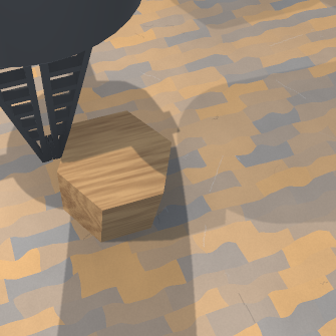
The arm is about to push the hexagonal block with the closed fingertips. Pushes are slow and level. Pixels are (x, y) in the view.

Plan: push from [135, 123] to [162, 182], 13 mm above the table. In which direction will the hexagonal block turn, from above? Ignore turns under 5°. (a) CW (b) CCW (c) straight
a

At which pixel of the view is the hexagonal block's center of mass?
[113, 178]
